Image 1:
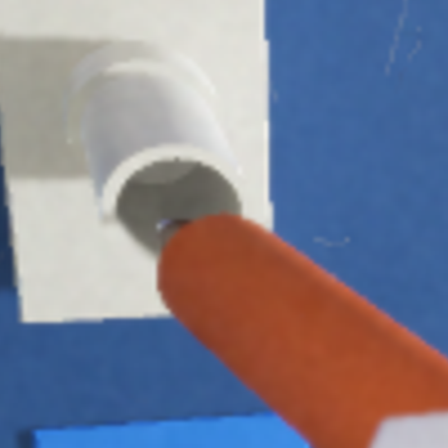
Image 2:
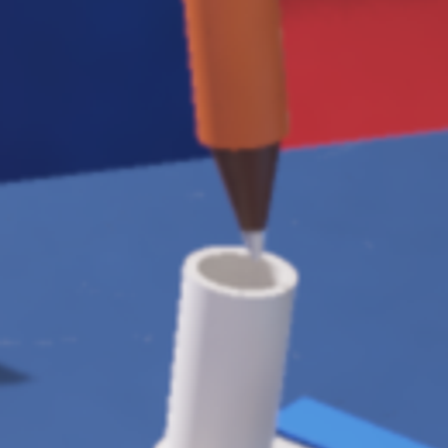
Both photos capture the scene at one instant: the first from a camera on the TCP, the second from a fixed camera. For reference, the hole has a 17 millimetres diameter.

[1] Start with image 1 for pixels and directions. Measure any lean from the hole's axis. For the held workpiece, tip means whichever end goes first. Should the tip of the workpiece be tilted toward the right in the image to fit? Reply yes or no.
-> yes
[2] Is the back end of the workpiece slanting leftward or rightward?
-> It slants rightward.
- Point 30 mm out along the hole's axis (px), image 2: (259, 118)
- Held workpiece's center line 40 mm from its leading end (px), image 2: (236, 46)
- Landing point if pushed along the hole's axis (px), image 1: (161, 218)
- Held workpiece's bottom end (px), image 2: (256, 259)
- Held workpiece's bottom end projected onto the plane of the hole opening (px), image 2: (254, 274)
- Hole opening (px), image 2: (241, 271)
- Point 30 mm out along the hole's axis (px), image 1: (208, 290)
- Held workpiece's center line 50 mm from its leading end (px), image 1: (298, 336)
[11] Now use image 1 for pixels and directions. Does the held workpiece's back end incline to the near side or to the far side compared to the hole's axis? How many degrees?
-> Near side, 1 deg
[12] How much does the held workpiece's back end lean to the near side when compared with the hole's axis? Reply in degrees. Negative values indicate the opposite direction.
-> 1
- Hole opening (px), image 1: (179, 213)
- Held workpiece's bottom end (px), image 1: (163, 225)
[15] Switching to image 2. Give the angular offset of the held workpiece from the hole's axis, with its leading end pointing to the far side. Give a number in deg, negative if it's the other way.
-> -2
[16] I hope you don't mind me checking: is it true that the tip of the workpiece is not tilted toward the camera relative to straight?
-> No
